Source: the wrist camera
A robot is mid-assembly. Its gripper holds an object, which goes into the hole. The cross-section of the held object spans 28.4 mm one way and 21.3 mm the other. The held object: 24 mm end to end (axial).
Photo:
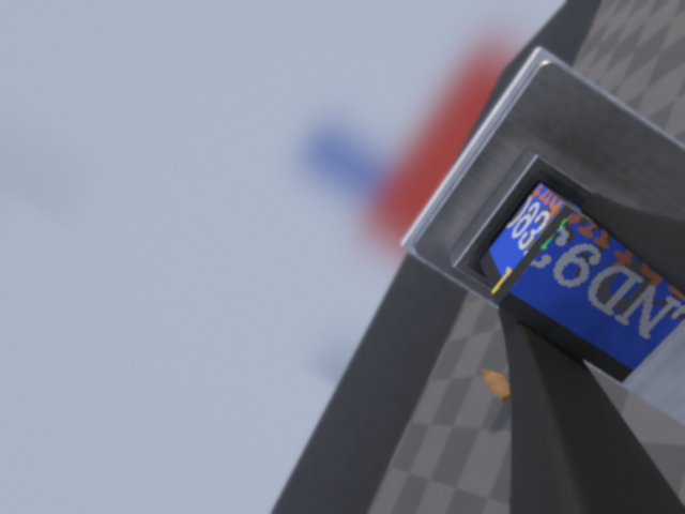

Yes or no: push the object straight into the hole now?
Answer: Yes. It's lined up and straight, so slide it straight in.
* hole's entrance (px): (562, 257)
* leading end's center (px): (561, 257)
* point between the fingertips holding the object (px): (569, 270)
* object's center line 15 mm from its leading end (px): (582, 282)
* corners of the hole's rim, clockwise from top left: (540, 180), (650, 252), (582, 328), (477, 262)
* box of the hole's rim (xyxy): [477, 180, 650, 328]
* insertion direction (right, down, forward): [0.10, -0.32, 0.94]
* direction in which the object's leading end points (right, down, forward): [0.11, -0.32, 0.94]
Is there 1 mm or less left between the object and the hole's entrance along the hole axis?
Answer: yes
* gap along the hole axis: 0.2 mm
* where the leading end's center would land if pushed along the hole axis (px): (561, 256)
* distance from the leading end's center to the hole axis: 0.3 mm
